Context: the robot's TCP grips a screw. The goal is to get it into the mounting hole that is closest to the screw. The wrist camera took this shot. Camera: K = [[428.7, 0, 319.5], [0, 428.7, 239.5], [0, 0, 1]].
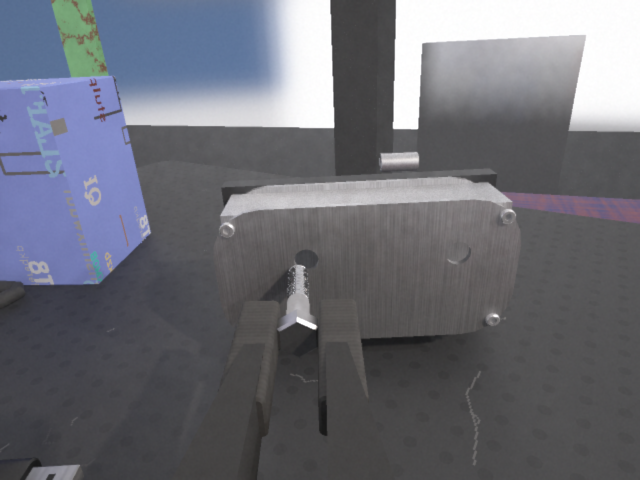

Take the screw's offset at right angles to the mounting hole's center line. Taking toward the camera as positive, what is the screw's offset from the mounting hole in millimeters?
-3.9 mm
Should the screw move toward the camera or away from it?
toward
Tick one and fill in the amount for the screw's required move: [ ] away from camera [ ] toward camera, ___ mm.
Toward camera, 3.9 mm
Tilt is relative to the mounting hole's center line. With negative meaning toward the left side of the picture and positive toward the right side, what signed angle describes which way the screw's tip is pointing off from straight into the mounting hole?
-1.8°
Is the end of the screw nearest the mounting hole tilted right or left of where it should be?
left
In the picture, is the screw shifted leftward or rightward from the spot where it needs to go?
It's shifted leftward.
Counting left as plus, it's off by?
2.3 mm
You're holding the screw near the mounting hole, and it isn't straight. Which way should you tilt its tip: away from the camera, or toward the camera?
toward
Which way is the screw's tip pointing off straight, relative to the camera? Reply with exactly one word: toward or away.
away
